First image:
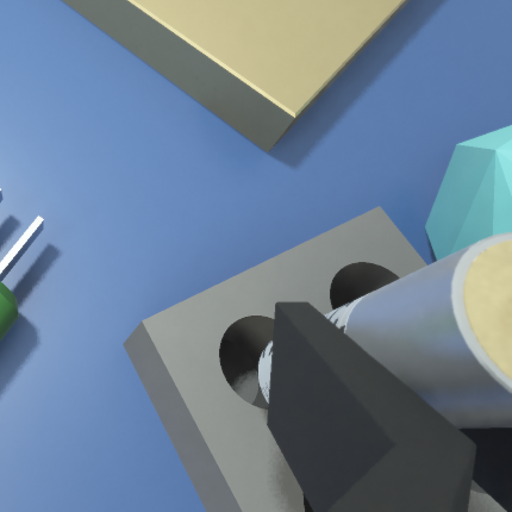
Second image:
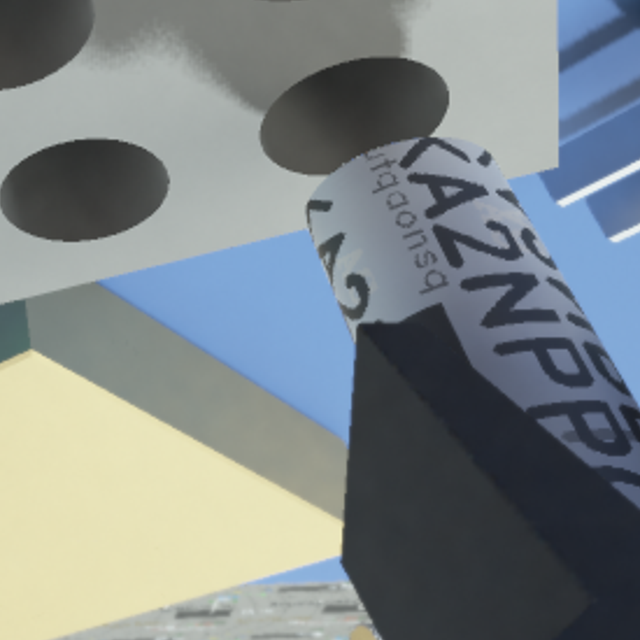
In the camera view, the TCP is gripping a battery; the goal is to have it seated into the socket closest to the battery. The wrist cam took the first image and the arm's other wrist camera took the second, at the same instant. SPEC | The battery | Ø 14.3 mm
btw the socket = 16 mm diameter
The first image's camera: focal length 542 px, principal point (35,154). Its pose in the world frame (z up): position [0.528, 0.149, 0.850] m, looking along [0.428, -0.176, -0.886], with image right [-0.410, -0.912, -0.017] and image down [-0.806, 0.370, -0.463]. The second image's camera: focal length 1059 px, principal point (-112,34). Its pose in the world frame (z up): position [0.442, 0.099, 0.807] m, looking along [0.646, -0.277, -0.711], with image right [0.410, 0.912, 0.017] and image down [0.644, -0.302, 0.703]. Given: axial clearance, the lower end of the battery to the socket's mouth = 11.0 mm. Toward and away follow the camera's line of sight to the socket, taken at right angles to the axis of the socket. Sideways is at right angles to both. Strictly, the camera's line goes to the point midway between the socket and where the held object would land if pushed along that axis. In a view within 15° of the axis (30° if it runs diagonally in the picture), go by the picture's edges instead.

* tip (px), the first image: (304,380)
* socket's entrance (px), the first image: (264,360)
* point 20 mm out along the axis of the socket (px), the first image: (313,343)
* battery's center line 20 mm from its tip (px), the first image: (365,365)
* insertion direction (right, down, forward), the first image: [0.02, 0.46, 0.89]
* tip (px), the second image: (397,193)
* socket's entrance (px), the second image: (352,120)
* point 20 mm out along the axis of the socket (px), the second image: (441,325)
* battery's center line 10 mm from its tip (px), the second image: (453,307)
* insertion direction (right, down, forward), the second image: [-0.02, -0.70, 0.71]
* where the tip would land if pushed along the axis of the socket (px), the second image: (350,87)
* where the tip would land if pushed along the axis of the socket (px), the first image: (277,386)
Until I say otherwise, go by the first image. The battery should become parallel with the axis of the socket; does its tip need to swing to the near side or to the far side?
near side
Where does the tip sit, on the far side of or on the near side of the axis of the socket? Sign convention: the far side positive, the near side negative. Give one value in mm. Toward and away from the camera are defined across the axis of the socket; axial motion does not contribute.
0.4
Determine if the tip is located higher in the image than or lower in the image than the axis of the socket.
lower
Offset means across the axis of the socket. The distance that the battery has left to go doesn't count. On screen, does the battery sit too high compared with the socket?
No
